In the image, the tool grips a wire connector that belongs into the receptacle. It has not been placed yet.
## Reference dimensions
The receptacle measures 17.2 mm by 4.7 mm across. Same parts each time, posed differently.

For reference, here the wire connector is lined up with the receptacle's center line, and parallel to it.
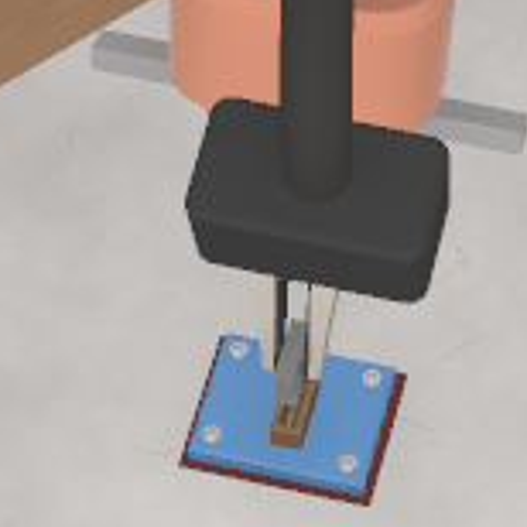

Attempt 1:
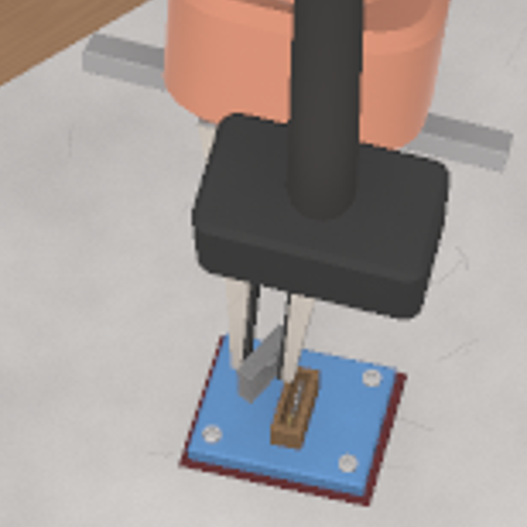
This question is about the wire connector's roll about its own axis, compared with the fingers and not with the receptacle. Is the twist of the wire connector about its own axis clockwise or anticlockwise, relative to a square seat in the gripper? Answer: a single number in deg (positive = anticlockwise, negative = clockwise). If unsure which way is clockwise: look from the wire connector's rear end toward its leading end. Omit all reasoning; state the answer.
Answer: -23
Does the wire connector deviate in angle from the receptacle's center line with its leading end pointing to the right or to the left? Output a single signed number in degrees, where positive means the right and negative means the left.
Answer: -3
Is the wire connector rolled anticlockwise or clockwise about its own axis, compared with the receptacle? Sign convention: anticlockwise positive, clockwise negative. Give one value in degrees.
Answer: -23
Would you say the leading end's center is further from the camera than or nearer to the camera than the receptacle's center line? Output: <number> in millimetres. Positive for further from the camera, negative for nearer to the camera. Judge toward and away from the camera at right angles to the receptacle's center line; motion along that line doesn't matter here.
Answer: +6
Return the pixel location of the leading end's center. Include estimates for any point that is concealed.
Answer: (264, 378)
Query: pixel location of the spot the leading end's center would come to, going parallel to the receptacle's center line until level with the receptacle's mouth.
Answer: (264, 382)
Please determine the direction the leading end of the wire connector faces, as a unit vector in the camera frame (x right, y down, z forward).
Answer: [-0.10, 0.47, 0.88]

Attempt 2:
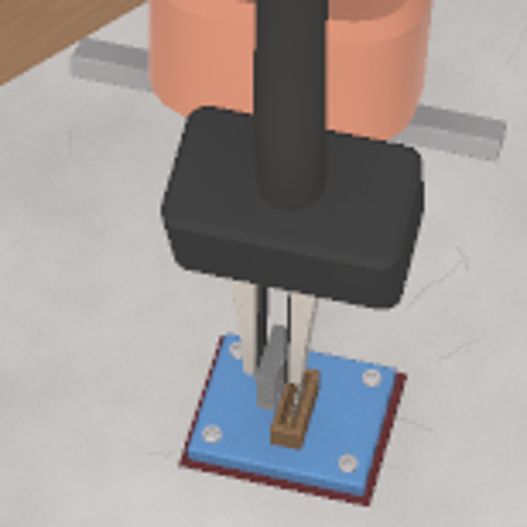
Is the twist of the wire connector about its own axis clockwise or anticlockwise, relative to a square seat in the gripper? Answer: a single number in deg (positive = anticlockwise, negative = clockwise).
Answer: 0
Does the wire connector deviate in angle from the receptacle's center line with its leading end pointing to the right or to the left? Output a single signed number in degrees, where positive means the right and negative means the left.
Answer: -2
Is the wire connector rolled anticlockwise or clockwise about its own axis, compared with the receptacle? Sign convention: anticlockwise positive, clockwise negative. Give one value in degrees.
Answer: 0
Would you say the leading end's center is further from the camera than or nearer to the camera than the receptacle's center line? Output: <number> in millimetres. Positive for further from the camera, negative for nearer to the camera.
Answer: +1
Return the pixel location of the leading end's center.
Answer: (274, 384)
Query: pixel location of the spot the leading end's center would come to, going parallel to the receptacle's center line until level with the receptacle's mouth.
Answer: (275, 397)
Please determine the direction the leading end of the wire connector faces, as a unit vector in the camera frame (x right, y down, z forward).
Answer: [-0.06, 0.56, 0.83]

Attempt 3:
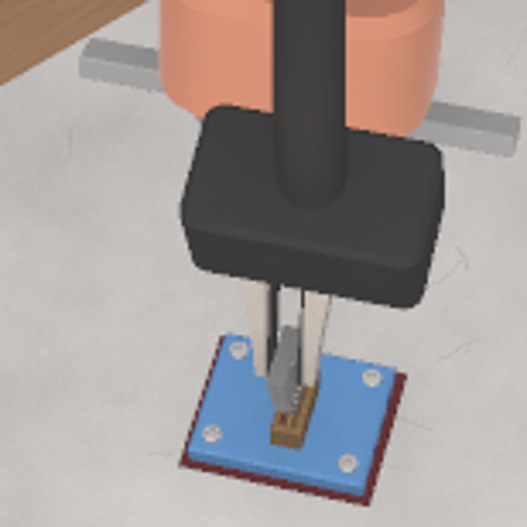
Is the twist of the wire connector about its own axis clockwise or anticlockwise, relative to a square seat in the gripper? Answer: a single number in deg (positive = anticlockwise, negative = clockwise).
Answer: 0
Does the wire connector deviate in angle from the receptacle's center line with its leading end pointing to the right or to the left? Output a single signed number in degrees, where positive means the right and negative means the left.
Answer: +5
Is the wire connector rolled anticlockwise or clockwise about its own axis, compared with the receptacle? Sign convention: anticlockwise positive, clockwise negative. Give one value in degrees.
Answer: +1
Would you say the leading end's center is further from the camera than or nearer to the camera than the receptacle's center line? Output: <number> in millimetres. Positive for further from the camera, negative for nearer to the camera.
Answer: -2
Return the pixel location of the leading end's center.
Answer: (290, 384)
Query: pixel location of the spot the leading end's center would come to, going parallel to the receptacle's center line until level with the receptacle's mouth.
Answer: (291, 406)
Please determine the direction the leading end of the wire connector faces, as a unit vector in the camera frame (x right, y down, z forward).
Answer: [0.05, 0.50, 0.86]

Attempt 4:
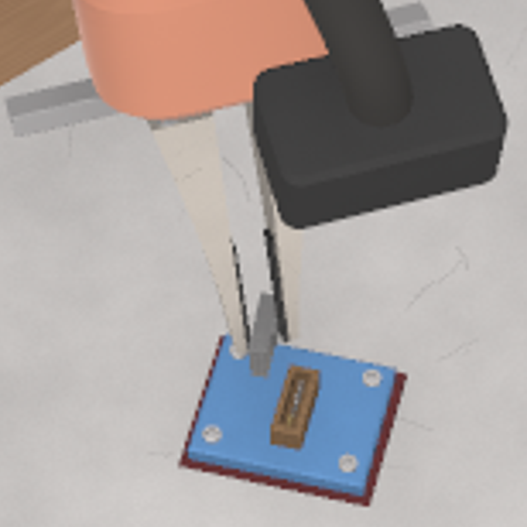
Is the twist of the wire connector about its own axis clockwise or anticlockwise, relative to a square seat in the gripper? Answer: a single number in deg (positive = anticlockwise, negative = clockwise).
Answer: -27
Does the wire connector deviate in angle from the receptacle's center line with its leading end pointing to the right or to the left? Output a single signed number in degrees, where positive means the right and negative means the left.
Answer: 0
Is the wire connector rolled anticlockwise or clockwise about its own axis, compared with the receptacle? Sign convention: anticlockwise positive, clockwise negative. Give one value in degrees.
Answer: +4
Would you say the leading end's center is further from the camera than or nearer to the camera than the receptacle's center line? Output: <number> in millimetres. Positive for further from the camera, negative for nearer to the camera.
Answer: +14
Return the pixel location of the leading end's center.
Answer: (265, 350)
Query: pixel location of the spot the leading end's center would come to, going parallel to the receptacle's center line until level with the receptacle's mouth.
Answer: (265, 355)
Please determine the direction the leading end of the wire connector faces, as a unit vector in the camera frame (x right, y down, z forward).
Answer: [-0.03, 0.48, 0.88]

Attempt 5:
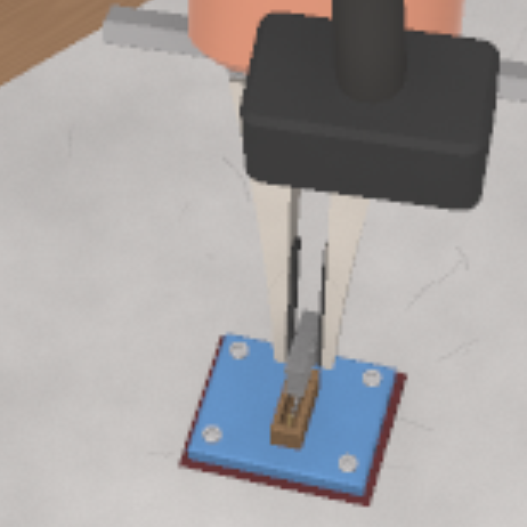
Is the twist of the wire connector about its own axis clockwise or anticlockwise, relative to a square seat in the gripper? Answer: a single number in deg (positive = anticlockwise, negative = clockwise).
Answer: -5
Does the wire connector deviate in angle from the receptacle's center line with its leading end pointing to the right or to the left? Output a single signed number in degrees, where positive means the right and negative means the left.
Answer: -2
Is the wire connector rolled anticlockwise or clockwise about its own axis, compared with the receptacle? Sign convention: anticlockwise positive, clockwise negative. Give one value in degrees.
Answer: -1
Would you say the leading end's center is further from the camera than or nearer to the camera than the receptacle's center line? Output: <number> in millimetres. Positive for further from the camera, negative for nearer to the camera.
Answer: -1
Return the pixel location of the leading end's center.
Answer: (303, 369)
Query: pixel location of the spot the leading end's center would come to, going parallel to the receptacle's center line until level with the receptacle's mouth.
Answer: (305, 401)
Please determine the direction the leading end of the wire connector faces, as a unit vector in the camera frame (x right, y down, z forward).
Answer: [-0.06, 0.47, 0.88]

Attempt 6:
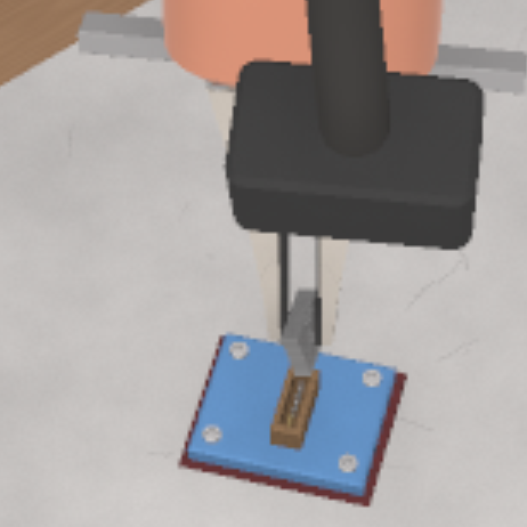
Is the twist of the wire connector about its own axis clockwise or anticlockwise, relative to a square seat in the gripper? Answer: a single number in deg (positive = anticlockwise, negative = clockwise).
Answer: -8
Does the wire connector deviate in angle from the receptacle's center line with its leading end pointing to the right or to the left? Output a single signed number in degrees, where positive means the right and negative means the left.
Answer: +13
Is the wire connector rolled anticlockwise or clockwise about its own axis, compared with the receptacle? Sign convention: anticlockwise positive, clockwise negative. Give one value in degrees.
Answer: +1
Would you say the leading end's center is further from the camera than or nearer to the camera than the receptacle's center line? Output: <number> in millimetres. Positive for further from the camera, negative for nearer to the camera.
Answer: +2
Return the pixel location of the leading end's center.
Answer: (311, 352)
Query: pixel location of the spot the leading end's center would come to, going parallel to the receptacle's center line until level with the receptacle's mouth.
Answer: (313, 390)
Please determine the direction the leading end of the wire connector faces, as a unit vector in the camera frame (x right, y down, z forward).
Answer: [0.21, 0.65, 0.73]

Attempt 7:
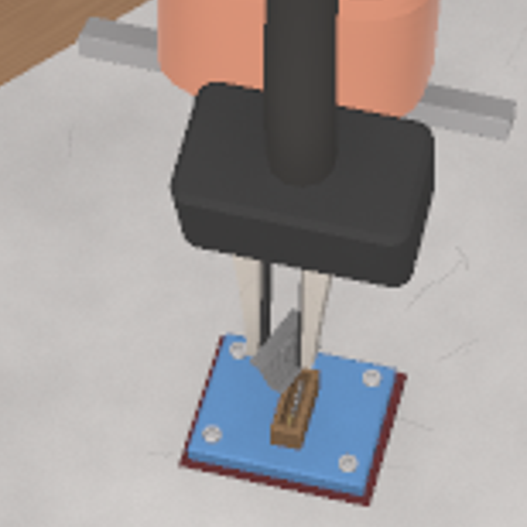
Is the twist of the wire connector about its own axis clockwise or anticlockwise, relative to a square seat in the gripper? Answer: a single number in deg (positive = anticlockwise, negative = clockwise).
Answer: -24
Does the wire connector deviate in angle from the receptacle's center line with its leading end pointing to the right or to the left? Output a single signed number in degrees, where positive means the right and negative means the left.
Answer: +17
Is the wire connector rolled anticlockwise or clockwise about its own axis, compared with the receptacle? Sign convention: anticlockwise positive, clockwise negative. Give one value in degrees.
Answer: -24
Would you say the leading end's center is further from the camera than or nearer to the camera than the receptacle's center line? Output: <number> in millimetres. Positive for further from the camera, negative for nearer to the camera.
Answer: +3
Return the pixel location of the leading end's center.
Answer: (296, 367)
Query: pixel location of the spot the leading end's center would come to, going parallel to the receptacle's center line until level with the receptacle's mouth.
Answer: (297, 390)
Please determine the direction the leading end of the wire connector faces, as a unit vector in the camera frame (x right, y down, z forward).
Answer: [0.26, 0.51, 0.82]
